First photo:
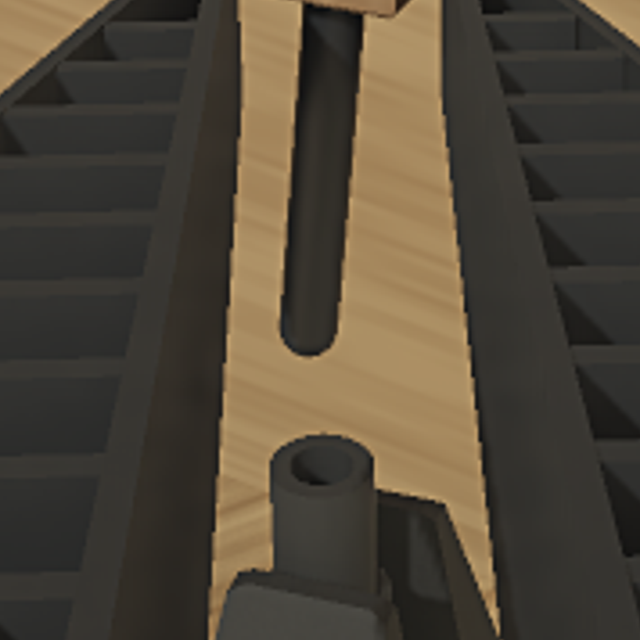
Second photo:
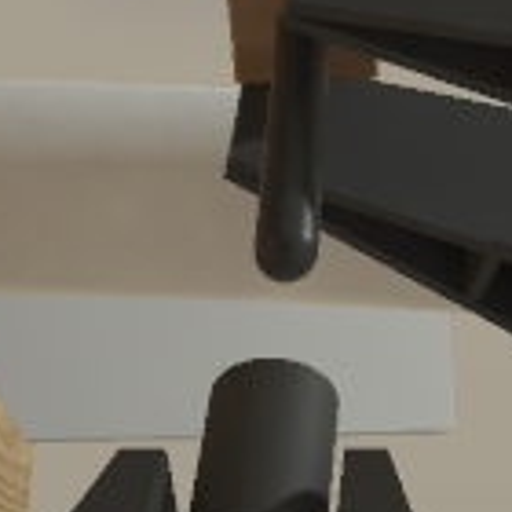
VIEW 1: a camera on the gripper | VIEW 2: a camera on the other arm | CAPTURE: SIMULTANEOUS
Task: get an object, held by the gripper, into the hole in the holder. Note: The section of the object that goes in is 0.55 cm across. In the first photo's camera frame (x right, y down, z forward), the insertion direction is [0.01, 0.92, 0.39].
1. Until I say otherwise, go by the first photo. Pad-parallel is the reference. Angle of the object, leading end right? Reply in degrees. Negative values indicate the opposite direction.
-6

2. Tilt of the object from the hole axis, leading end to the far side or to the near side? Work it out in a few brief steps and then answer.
If it were straight, the object would be seen about 57° from end-on
It's seen about 59° from end-on
Its tail end leans 59 - 57 = 2° to the far side, so its leading end points to the near side
Answer: Near side

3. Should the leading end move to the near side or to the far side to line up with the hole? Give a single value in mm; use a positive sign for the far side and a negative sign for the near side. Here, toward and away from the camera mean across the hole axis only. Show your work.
The first photo: leading end at (306, 352), hole at (321, 465)
The second photo: leading end at (284, 272), hole at (274, 401)
Let g be the gap along the axis, d the offset away from the first photo's camera, and s the offset to the right in the first photo
s ≈ -1.1 mm
In the first photo it looks 10.2 mm out along the axis: 0.81 g + 0.59 d = 10.2
In the second photo it looks -0.6 mm across the axis (right is positive): -0.98 d - 0.2 s = -0.6
Solving: g = 12.0 mm, d = 0.8 mm
Answer: -0.8
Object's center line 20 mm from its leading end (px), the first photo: (322, 157)
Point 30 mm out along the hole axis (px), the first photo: (313, 184)
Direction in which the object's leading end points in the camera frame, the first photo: [-0.08, 0.93, 0.36]
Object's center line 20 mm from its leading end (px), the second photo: (295, 125)
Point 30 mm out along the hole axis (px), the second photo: (310, 136)
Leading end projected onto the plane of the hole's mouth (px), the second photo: (268, 389)
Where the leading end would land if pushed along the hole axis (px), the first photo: (310, 460)

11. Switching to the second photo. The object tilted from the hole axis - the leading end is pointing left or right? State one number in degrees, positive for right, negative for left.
3

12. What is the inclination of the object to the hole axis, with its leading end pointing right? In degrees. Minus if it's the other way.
3
